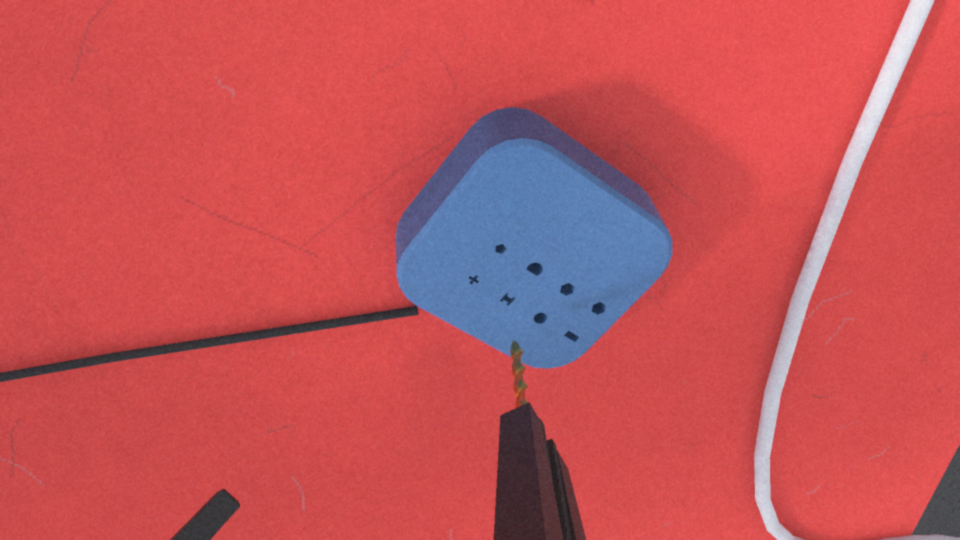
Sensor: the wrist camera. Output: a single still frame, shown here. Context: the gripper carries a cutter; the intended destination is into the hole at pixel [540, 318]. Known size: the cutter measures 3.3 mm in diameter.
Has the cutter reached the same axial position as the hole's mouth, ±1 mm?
No

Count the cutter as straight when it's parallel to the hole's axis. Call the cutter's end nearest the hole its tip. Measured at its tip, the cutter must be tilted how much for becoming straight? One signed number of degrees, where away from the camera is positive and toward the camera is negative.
-12°

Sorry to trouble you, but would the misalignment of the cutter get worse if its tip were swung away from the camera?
Yes
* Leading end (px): (516, 346)
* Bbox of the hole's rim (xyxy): [533, 312, 547, 323]

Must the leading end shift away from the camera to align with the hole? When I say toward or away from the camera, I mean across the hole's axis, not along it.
Yes
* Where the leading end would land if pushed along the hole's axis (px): (510, 319)
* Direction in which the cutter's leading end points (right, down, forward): [-0.01, -0.38, 0.92]
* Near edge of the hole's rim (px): (539, 312)

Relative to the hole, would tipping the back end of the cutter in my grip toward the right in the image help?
Yes

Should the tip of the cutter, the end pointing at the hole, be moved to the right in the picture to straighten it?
No
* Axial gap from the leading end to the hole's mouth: 10.7 mm
